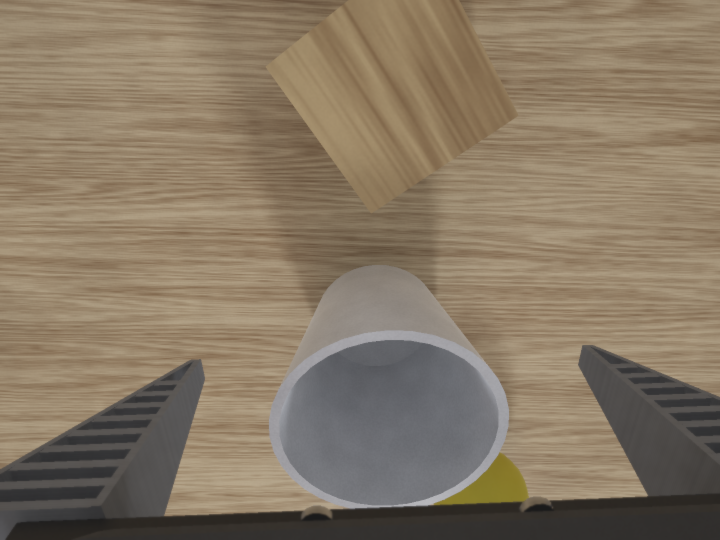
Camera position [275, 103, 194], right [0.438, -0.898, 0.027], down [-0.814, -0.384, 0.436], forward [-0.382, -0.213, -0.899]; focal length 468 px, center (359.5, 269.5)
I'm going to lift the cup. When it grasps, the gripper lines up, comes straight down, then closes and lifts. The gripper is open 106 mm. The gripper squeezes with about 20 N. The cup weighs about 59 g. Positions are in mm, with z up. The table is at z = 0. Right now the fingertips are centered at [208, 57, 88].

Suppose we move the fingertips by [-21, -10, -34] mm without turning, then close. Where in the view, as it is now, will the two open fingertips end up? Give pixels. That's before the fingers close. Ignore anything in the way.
[237, 360] and [525, 350]

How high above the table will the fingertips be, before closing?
53 mm

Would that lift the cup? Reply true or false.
true
